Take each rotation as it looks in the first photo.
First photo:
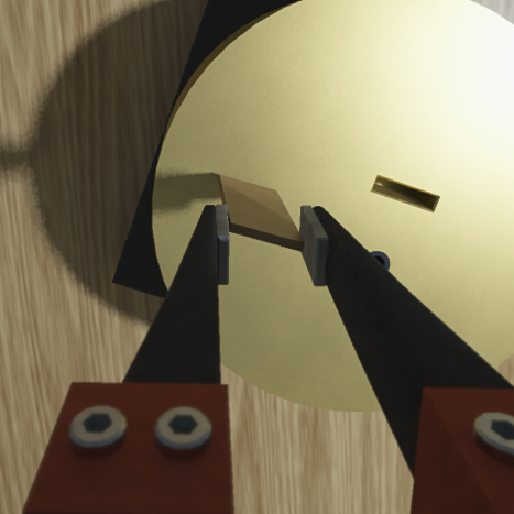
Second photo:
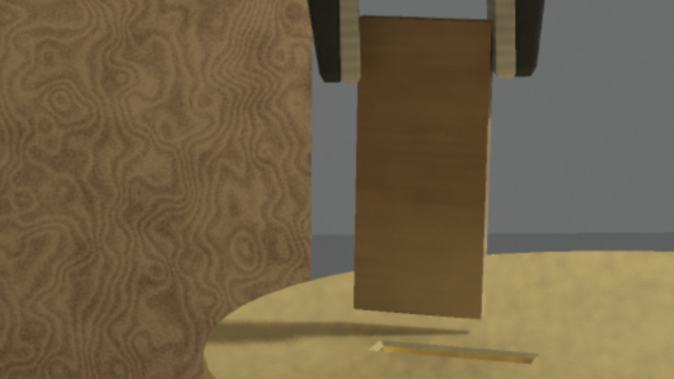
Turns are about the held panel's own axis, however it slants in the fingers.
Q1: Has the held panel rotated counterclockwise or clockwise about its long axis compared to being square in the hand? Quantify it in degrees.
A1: 16° clockwise

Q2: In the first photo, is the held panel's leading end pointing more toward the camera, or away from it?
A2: Away
